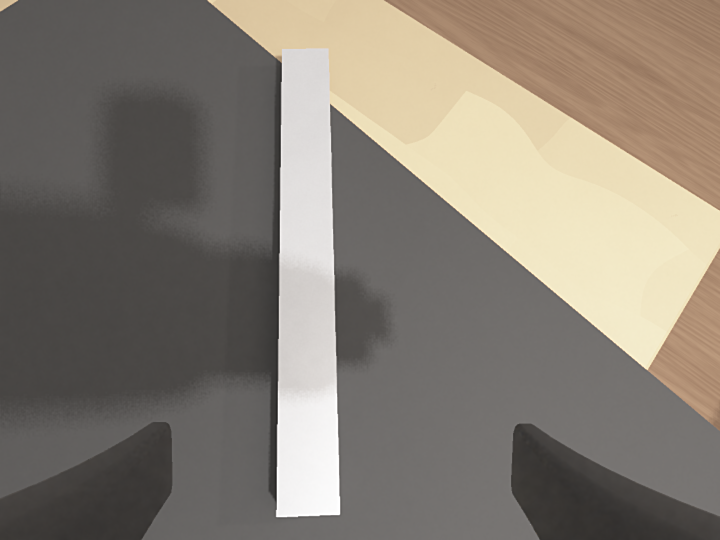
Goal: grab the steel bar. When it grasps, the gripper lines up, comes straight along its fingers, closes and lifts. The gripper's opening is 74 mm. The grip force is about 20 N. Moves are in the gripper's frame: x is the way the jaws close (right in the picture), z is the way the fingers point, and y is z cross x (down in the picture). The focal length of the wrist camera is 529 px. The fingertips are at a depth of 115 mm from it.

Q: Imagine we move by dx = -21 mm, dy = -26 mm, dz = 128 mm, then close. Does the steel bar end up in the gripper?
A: Yes
